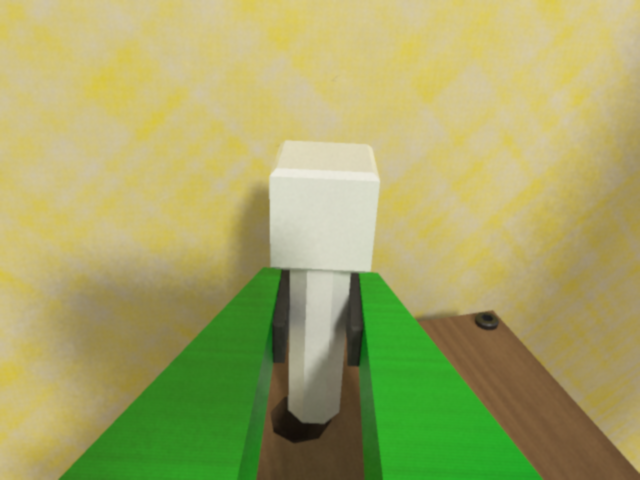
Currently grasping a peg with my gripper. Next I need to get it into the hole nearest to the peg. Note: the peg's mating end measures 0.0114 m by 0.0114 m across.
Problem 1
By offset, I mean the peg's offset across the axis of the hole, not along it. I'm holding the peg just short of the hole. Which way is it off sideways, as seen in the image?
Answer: Right.
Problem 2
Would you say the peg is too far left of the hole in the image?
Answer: No
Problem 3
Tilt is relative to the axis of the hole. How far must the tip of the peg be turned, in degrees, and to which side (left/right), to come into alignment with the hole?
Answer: 3 degrees, right
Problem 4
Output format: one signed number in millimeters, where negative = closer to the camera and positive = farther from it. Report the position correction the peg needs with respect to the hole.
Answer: -3
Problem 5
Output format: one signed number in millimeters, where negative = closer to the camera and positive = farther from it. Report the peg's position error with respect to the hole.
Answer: 3
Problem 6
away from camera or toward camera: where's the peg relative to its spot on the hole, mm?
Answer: away from camera, 3 mm
